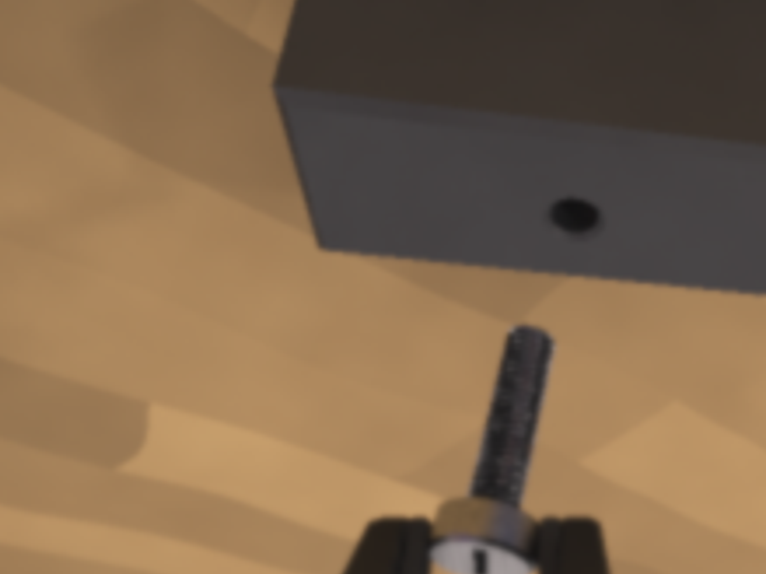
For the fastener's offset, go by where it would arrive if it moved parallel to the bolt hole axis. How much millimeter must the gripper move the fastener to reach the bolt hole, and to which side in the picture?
4 mm to the right
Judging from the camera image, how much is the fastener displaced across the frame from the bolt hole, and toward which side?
4 mm toward the left
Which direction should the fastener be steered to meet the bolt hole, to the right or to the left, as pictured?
It should be steered to the right.
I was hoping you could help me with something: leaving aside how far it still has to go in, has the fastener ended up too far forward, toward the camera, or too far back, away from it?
forward
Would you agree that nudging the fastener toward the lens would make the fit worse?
Yes
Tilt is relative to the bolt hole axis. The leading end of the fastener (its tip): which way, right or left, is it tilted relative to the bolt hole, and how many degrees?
Right, 6°
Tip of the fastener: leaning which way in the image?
Right
